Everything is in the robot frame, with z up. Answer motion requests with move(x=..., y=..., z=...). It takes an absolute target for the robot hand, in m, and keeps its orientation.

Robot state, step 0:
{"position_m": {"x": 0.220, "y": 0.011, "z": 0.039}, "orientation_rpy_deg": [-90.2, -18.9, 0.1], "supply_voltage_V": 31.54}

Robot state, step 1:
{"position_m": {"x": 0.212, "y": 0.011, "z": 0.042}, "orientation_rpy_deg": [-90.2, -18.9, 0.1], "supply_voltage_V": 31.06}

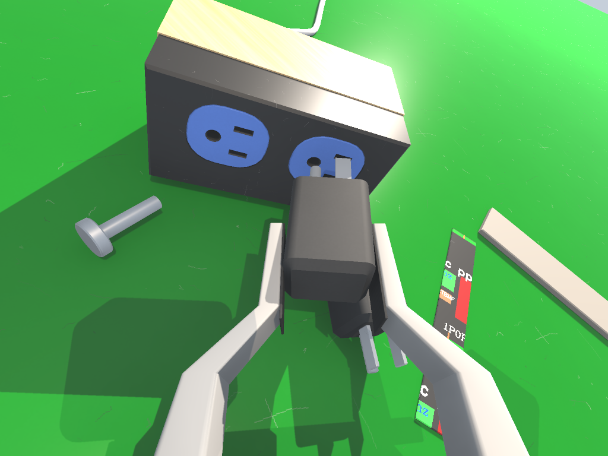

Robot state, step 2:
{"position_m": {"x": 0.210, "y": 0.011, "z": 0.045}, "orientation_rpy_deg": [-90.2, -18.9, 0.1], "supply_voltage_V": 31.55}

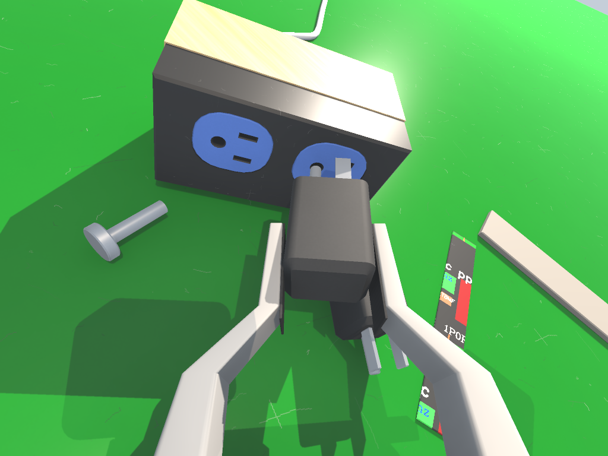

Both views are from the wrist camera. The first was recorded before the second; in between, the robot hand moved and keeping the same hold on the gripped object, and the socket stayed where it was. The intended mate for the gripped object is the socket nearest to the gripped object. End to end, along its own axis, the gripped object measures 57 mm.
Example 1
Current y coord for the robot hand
0.011 m
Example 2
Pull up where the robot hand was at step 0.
{"x": 0.220, "y": 0.011, "z": 0.039}
